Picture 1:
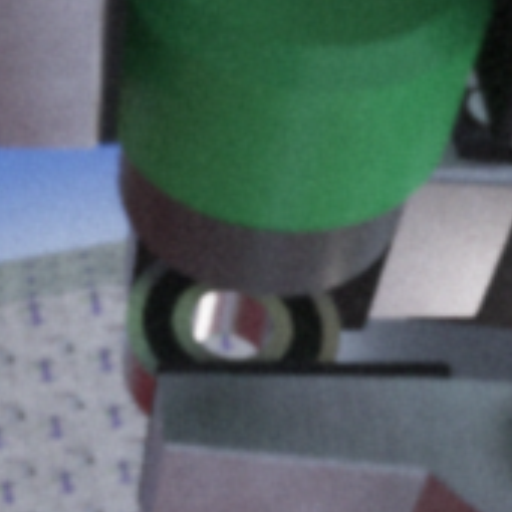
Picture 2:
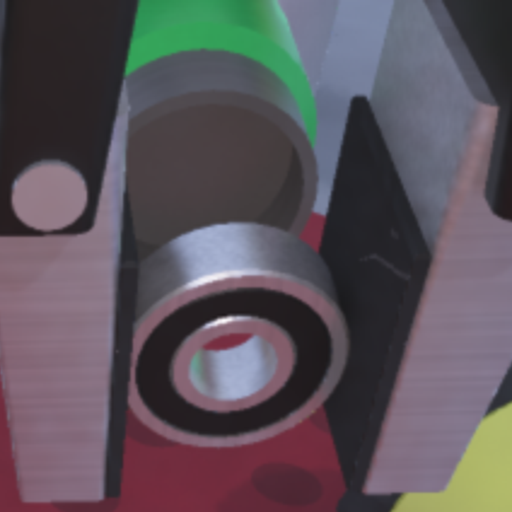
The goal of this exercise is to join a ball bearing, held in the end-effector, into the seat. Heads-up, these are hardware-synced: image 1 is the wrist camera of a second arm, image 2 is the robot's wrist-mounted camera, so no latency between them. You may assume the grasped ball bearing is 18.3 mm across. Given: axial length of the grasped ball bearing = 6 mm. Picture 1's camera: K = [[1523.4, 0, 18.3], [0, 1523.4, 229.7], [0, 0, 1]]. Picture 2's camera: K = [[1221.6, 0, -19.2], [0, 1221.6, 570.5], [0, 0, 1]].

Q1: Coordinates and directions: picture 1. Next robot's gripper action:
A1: It's lined up and straight, so guide it straight in.
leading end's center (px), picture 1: (232, 323)
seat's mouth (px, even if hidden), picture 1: (257, 185)
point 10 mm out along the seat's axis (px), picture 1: (240, 266)
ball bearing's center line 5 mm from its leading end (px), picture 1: (225, 357)
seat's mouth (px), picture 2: (198, 200)
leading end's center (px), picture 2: (222, 318)
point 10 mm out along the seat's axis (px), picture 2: (212, 265)
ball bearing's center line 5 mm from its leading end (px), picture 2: (230, 357)
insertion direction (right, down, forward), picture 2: [-0.01, -0.77, 0.64]
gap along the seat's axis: 18 mm
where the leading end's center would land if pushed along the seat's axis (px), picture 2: (197, 197)
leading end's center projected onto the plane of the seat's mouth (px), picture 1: (261, 186)
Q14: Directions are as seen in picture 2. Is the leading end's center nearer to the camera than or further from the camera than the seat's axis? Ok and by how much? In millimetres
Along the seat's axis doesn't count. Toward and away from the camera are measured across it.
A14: 0 mm
